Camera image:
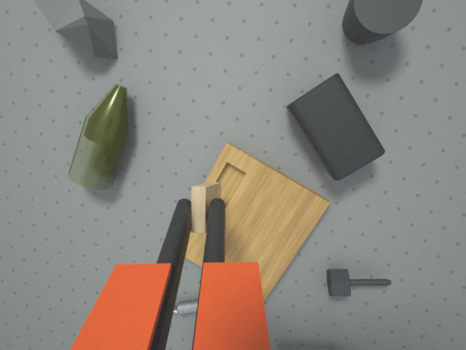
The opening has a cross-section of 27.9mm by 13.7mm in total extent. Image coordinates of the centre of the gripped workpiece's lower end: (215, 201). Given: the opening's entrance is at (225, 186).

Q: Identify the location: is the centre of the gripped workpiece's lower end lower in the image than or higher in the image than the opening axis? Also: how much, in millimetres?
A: Lower, 3.1 mm

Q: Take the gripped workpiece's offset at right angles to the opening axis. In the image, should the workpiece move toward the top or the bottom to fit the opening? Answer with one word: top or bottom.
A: top

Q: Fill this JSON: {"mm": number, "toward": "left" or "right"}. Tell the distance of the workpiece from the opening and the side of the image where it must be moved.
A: {"mm": 2.7, "toward": "right"}

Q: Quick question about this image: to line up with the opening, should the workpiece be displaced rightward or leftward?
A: It should be displaced rightward.

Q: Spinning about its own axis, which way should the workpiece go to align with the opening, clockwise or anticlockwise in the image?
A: It should go clockwise.

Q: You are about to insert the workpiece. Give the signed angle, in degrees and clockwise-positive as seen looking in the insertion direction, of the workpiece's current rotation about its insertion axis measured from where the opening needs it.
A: -30°

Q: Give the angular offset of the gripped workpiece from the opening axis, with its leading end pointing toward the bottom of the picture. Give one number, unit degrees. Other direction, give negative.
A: 8

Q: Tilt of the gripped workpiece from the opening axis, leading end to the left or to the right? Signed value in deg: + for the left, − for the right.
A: -5
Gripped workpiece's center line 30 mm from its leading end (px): (198, 209)
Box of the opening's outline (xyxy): [205, 161, 246, 210]
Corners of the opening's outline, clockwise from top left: (226, 161), (246, 173), (224, 210), (205, 199)
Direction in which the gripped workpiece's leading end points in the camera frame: [0.19, -0.05, 0.98]
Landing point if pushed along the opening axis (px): (221, 191)
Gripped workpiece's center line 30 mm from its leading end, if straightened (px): (203, 219)
